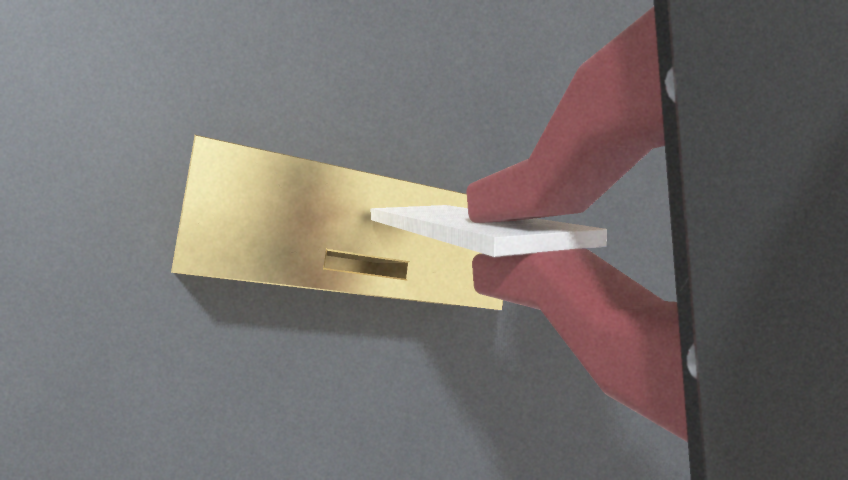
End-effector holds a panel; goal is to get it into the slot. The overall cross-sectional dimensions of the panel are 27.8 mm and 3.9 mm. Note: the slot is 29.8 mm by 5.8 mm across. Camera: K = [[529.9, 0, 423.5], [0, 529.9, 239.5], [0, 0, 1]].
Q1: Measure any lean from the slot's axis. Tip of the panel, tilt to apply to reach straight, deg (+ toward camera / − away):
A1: 3°
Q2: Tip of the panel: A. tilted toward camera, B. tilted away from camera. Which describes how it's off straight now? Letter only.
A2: B
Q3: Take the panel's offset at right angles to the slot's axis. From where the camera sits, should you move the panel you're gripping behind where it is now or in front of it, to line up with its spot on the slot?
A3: In front
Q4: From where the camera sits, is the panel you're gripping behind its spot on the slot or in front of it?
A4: Behind
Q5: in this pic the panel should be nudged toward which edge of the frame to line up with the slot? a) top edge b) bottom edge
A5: b
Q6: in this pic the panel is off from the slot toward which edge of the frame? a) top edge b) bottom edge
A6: a
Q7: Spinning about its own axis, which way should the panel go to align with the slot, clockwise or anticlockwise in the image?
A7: It should go clockwise.
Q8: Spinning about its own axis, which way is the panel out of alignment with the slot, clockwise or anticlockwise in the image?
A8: It's out anticlockwise.
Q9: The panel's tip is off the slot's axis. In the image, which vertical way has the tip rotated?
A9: Up
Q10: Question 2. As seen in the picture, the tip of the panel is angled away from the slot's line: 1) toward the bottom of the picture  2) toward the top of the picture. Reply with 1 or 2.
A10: 2
